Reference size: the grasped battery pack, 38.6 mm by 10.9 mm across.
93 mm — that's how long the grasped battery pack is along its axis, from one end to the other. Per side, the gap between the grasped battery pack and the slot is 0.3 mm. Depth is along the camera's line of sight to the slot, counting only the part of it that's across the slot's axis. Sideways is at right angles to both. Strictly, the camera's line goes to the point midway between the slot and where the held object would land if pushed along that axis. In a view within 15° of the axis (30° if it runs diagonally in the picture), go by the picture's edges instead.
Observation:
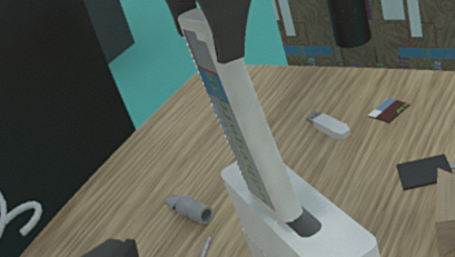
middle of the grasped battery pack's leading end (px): [276, 204]
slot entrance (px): [291, 212]
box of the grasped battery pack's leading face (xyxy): [254, 188, 300, 222]
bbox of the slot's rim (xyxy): [264, 189, 321, 237]
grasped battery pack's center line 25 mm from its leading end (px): [256, 158]
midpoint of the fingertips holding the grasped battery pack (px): [208, 45]
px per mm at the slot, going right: 2.2
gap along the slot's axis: 4 mm
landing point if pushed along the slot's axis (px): [278, 210]
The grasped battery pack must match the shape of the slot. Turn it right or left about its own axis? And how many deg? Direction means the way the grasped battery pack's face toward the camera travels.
0°
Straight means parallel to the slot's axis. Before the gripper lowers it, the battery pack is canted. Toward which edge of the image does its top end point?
Left
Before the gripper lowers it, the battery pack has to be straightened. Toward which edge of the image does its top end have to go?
Right
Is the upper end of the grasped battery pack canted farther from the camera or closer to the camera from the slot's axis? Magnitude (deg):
9° farther
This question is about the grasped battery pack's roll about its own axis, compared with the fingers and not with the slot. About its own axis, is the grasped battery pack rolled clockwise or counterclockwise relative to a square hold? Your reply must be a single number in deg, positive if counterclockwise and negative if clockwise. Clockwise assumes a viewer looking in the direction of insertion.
0
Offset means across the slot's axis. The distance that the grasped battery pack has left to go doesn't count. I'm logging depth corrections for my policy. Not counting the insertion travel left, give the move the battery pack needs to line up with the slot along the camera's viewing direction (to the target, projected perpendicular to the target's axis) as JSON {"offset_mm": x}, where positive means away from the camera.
{"offset_mm": -4}
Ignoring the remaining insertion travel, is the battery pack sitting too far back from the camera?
Yes.
